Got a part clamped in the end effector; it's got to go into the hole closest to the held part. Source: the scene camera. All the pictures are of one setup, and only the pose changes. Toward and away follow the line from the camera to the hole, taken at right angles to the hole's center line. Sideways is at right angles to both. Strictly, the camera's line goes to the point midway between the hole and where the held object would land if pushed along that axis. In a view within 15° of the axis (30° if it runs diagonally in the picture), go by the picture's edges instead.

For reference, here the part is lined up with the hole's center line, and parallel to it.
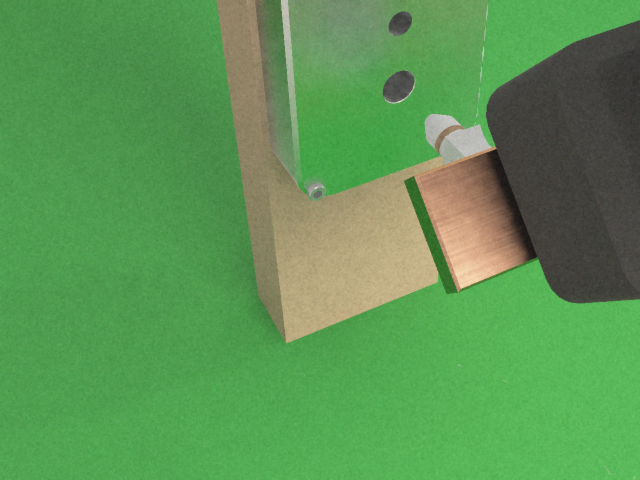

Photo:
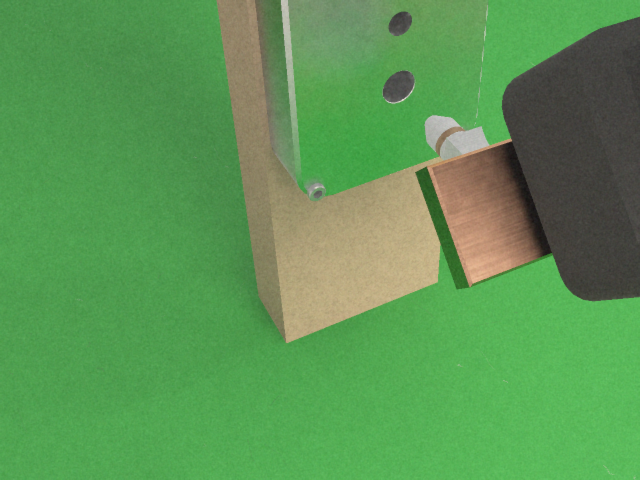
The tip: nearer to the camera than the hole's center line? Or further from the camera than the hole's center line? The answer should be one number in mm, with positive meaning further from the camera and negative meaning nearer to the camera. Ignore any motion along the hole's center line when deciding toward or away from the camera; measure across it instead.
-2.4

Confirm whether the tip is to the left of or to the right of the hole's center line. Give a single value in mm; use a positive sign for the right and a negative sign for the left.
-0.3
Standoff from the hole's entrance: 21.1 mm

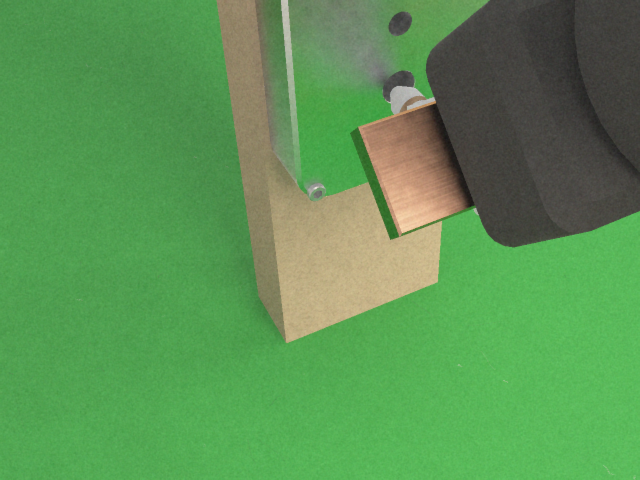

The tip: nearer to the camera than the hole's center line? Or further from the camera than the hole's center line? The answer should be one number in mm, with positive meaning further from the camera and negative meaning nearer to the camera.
-2.0

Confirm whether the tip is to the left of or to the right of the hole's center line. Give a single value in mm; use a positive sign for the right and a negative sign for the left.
-1.6
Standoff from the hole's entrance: 2.9 mm
